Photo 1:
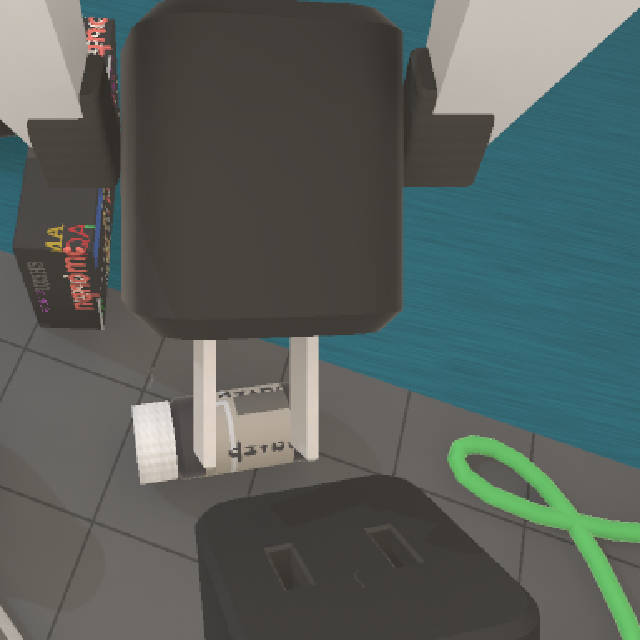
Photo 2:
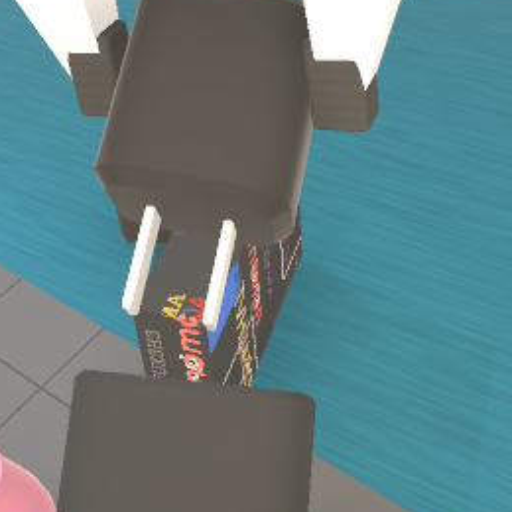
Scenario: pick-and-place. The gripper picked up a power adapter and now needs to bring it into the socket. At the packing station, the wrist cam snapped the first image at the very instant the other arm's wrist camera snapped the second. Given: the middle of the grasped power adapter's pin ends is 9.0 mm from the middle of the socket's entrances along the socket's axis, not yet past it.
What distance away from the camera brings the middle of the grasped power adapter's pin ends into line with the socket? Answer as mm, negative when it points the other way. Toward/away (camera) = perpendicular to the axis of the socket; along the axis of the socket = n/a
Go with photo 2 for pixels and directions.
-10
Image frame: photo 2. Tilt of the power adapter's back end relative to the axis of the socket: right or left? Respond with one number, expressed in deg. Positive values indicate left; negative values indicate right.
-6.5
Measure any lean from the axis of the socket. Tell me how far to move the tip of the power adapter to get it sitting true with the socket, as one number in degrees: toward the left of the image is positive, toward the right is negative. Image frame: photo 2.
-6.5°
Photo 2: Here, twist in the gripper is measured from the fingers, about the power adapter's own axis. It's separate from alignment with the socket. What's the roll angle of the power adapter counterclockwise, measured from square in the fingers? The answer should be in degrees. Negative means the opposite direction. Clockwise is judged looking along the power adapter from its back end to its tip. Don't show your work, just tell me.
16.0
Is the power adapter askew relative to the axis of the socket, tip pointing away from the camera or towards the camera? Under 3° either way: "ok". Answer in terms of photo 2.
Towards
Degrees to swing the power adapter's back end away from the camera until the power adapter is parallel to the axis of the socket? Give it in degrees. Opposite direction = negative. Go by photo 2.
-4.3
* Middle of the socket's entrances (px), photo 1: x=341, y=554
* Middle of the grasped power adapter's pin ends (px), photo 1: x=254, y=457
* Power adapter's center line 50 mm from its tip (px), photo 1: x=254, y=51
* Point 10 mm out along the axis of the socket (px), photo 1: x=336, y=471
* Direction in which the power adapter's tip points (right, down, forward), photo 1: [0.00, 1.00, 0.01]
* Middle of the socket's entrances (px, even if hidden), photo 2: x=199, y=382
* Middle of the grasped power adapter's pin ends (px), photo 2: x=168, y=320
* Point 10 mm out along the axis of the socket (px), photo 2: x=206, y=311
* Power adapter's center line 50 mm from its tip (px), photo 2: x=234, y=34
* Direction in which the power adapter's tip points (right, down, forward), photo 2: [-0.21, 0.92, -0.34]
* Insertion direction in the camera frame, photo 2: [-0.10, 0.96, -0.27]
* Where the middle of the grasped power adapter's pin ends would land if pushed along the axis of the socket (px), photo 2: x=161, y=379
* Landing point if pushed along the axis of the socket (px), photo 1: x=260, y=525
